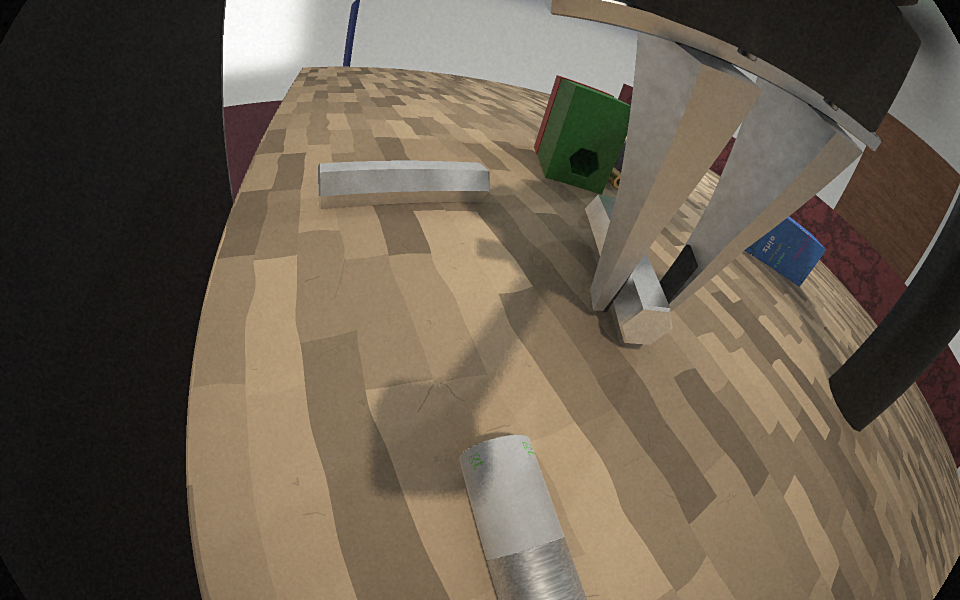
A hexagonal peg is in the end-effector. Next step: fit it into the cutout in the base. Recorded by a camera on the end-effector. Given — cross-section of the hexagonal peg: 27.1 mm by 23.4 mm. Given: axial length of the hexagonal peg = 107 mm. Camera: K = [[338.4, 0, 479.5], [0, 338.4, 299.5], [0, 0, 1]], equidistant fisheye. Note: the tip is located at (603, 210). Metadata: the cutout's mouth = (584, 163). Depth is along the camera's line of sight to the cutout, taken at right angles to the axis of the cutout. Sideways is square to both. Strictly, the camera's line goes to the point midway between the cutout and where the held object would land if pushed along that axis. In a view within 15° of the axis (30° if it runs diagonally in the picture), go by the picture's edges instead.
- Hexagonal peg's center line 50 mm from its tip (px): (620, 252)
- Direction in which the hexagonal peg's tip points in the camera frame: [0.10, -0.67, 0.73]
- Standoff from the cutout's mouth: 9.0 cm
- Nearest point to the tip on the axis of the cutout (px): (611, 207)
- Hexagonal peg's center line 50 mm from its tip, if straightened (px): (624, 251)
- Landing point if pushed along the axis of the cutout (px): (578, 165)
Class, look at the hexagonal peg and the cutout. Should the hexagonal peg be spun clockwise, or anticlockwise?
clockwise
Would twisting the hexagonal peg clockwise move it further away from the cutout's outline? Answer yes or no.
No
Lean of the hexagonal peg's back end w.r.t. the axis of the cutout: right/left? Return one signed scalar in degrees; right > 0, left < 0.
-3
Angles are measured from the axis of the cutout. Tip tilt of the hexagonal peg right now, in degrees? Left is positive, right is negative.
-3°
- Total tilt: 3°
